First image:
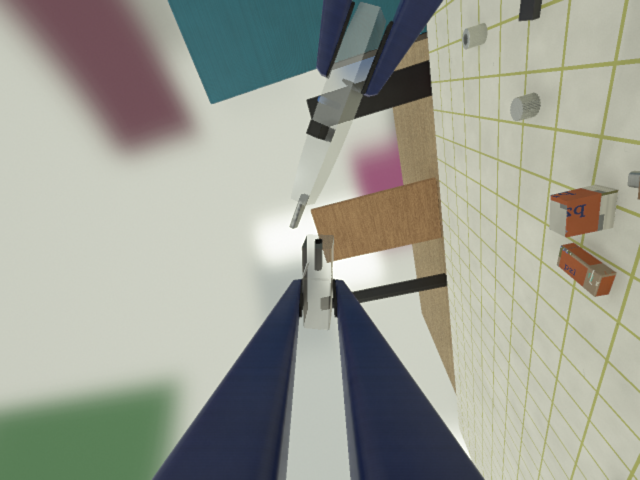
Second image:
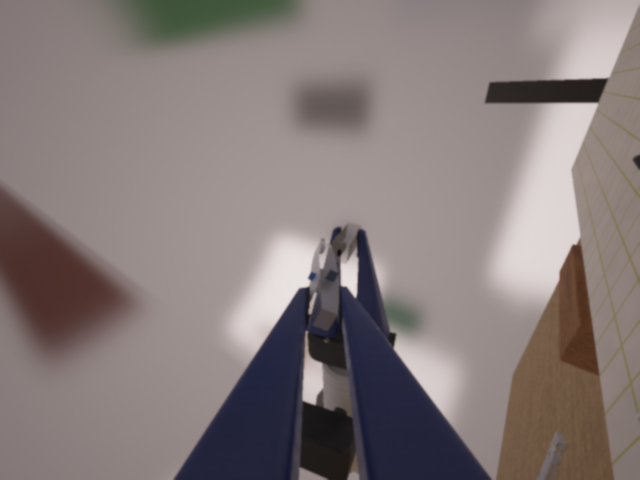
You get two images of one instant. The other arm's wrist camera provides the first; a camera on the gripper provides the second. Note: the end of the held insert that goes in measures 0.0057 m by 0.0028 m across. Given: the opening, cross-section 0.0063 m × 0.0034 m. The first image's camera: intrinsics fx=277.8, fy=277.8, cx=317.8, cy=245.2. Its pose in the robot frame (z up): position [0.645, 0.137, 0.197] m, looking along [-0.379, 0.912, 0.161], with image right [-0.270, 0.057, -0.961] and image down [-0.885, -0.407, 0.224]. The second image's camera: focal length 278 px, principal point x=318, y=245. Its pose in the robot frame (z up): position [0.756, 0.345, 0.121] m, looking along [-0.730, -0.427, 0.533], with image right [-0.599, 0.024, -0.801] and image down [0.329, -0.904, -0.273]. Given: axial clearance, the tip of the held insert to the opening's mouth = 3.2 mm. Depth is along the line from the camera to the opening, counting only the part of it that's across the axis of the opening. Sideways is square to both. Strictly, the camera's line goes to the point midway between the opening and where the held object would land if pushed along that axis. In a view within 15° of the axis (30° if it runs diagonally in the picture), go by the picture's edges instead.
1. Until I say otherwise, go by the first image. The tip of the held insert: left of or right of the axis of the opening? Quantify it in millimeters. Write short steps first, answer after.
Tip at x=293, y=227, opening at x=318, y=241
Gap along the axis ≈ 3.2 mm
Pushed straight in, it lands at x=293, y=233
Its miss has a component of 24.8 px left
Scale that way ≈ 2.13 px/mm
Offset = 24.8 / 2.13 = 11.6 mm
So: 11.6 mm left
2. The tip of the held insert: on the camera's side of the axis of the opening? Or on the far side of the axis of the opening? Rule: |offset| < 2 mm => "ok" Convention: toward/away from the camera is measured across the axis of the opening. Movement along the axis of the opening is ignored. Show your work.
The first image: tip at x=293, y=227, opening at x=318, y=241
The second image: tip at x=322, y=241, opening at x=339, y=253
Let g be the gap along the axis, d the offset away from the first image's camera, and s the offset to the right in the first image
s ≈ -11.6 mm
In the first image it looks 6.7 mm out along the axis: 0.92 g + 0.39 d + 0.02 s = 6.7
In the second image it looks 0.1 mm out along the axis: 0.51 g - 0.71 d - 0.48 s = 0.1
Solving: g = 3.3 mm, d = 10.1 mm
So: far side
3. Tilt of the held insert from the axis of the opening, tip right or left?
left
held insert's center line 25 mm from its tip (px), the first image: x=311, y=177
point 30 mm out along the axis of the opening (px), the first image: x=318, y=173
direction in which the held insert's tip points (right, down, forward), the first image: [-0.36, 0.85, 0.38]
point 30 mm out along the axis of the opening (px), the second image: x=325, y=272
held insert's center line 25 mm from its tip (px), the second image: x=322, y=256
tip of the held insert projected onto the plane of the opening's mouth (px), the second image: x=323, y=239
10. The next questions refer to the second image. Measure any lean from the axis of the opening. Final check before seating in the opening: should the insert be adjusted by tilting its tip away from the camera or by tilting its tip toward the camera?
It should be adjusted by tilting its tip 13° toward the camera.
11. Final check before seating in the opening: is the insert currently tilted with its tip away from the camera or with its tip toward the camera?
It is tilted with its tip 13° away from the camera.
